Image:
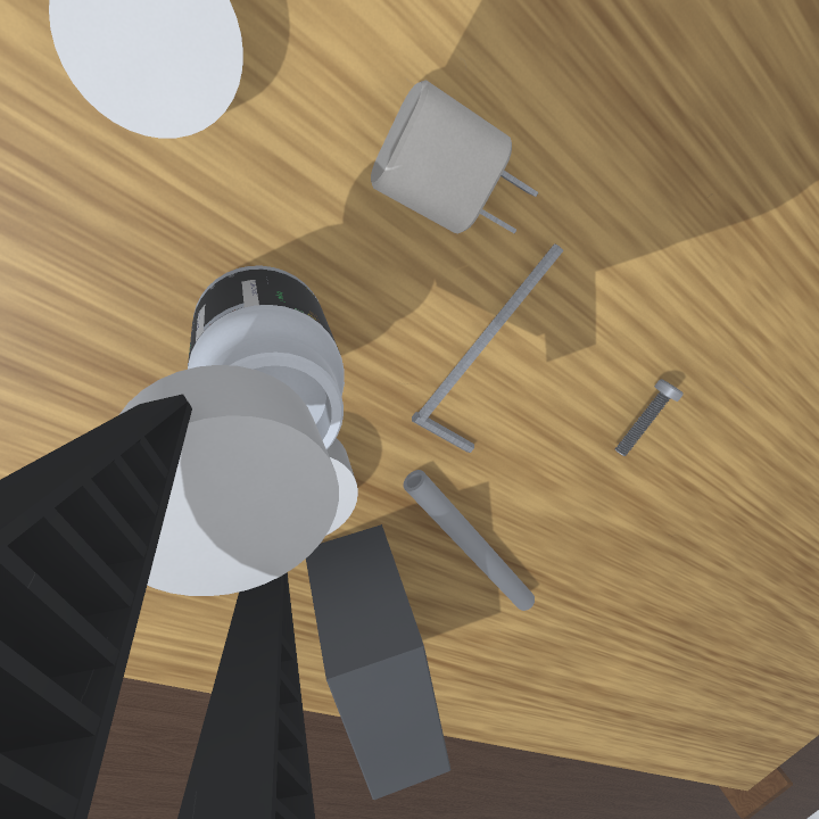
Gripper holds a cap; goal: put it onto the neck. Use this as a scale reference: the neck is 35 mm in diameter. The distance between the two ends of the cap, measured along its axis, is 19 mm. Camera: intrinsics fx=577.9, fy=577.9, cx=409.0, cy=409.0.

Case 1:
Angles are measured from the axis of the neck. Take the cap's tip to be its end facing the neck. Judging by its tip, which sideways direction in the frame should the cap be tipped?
Right
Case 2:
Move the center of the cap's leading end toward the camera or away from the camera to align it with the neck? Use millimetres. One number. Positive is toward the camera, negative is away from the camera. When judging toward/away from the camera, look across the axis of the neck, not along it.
-6.9
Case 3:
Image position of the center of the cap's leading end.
[218, 453]
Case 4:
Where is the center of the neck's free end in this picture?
[274, 418]
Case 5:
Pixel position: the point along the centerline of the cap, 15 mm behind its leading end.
[225, 500]
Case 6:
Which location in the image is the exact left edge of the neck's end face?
[202, 423]
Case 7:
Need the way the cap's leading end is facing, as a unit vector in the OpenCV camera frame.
[-0.35, -0.50, 0.79]
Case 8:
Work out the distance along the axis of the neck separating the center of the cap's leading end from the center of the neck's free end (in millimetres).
24.0 mm
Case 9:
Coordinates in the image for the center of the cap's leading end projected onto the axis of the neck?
[282, 475]
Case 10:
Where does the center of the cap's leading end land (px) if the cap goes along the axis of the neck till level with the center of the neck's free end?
[219, 397]
